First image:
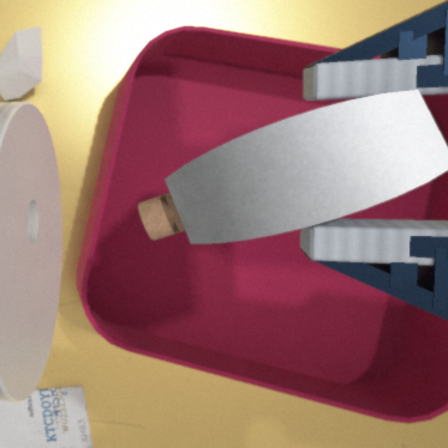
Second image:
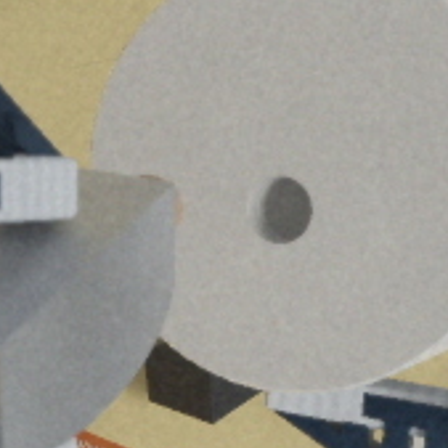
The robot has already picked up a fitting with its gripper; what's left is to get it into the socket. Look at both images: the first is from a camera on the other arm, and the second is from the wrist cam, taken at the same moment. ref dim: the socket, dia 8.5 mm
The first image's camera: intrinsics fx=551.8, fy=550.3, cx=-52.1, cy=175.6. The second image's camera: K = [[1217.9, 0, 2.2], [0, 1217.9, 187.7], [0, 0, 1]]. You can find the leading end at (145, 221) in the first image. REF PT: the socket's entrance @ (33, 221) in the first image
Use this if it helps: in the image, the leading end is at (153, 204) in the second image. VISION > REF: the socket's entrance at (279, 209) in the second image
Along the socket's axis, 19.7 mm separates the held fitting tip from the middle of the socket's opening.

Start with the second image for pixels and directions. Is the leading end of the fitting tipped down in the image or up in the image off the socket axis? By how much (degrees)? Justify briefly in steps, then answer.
Leading end at (153, 204)
30 mm back along its center line: (26, 322)
If it were straight, that would be at (8, 209)
The difference has a component of 114.8 px down in the image
At about 10.69 px/mm, that's 114.8 / 10.69 = 10.7 mm
Its rear end leans asin(10.7 / 30) = 21° that way, so its leading end points up in the image
=> Up, 21°
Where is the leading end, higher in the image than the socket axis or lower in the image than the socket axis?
Higher
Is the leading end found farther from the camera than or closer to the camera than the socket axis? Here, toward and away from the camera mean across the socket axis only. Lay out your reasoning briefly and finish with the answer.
The second image: leading end at (153, 204), socket at (279, 209)
The first image: leading end at (145, 221), socket at (33, 221)
Let g be the gap along the axis, d the offset away from the second image's camera, and s the offset downward in the second image
s ≈ -1.3 mm
In the second image it looks 13.9 mm out along the axis: 0.36 g + 0.93 d + 0.01 s = 13.9
In the first image it looks 20.9 mm out along the axis: 0.97 g + 0.24 d - 0.06 s = 20.9
Solving: g = 19.6 mm, d = 7.4 mm
=> Farther
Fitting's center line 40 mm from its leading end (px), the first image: (395, 140)
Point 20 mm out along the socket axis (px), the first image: (144, 224)
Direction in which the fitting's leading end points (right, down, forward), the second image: [0.50, -0.36, 0.79]
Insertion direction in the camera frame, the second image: [0.55, 0.00, 0.83]
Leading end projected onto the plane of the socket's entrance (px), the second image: (223, 201)
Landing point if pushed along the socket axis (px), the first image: (42, 219)
